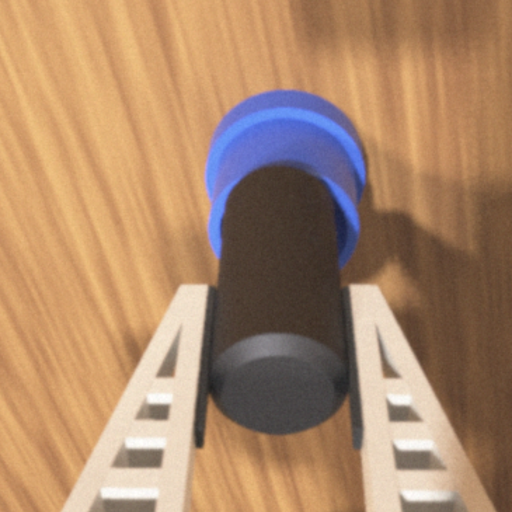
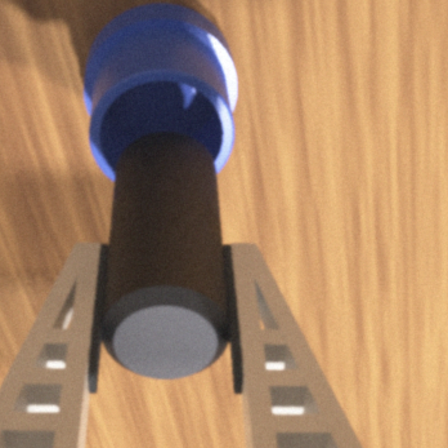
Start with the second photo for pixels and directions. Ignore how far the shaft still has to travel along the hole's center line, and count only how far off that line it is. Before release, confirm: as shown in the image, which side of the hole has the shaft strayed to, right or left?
Right
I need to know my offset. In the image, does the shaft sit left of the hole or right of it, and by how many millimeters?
Right of it, 0.6 mm
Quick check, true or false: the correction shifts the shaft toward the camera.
True
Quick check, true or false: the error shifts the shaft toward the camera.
False
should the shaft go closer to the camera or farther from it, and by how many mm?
closer to the camera, 6.4 mm
